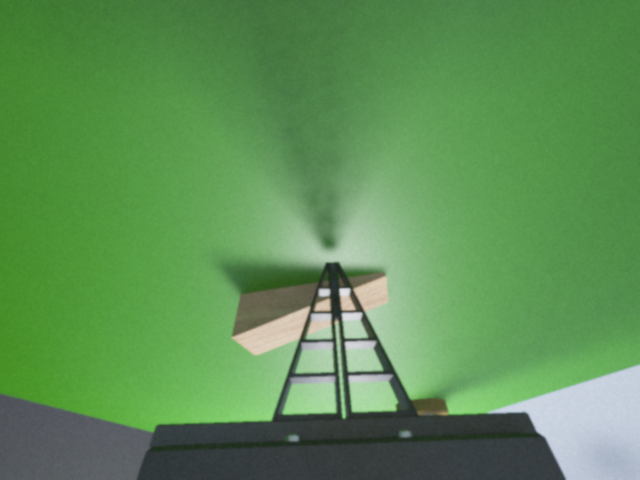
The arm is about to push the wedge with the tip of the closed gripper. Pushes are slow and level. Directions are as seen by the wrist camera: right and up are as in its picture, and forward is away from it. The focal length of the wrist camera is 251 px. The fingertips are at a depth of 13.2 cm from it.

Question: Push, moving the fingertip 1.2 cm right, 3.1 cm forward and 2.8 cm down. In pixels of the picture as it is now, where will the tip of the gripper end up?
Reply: (347, 302)

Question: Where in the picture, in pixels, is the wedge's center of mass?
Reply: (297, 312)

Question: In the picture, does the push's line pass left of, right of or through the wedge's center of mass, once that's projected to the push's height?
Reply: Right of it

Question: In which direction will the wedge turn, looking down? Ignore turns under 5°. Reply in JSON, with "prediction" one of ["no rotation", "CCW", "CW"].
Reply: {"prediction": "CW"}

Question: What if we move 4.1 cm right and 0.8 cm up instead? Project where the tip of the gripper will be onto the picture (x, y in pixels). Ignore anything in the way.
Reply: (409, 248)
